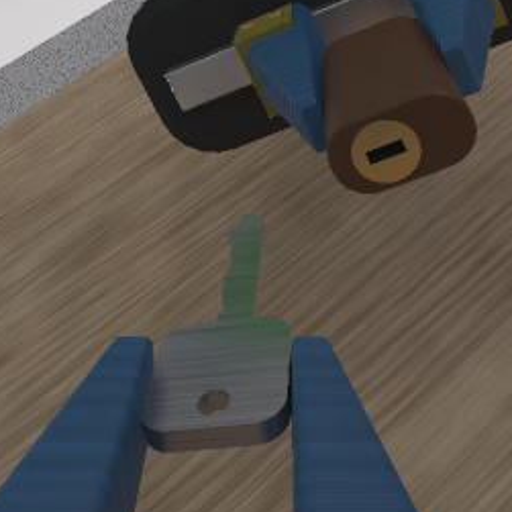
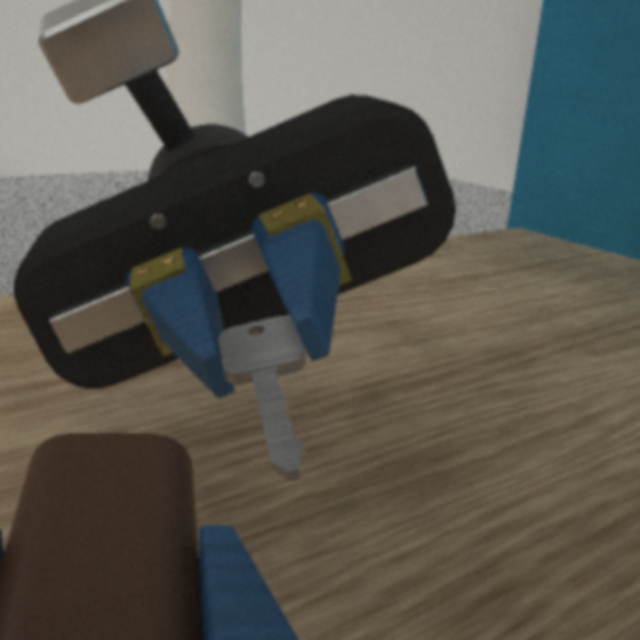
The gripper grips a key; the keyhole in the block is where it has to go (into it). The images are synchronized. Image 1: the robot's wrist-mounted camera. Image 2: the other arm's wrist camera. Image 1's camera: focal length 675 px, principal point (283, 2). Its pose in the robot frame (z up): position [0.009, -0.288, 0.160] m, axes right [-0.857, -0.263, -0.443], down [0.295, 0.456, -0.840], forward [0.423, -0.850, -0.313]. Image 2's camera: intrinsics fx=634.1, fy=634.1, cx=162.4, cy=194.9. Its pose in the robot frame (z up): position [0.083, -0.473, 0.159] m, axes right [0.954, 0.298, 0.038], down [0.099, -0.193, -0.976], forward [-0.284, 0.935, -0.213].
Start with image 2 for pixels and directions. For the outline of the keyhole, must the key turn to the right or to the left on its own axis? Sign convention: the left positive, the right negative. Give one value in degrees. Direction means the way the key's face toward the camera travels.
-15
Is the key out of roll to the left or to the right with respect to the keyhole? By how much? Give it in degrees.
15 degrees left
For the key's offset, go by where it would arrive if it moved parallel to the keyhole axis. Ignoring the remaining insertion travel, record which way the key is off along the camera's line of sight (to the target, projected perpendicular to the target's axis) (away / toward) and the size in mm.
Away, 5.2 mm
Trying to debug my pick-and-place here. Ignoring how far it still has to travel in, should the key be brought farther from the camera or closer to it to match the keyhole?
Closer
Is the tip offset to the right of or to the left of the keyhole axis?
right
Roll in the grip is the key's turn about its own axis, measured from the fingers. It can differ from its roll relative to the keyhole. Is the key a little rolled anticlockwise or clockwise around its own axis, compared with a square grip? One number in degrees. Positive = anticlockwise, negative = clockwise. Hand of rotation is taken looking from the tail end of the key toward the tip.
9
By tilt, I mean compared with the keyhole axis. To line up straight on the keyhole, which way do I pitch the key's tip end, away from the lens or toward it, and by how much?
Toward the lens, 2°
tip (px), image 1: (249, 218)
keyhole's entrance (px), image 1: (385, 151)
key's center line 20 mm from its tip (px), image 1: (237, 288)
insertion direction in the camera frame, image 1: [0.03, -0.26, 0.96]
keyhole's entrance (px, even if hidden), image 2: (130, 470)
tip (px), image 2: (293, 475)
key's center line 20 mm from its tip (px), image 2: (274, 400)
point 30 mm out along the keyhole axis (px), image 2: (137, 369)
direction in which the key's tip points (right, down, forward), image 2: [0.00, 0.34, -0.94]
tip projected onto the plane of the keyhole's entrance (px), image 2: (295, 481)
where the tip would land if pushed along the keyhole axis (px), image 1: (250, 214)
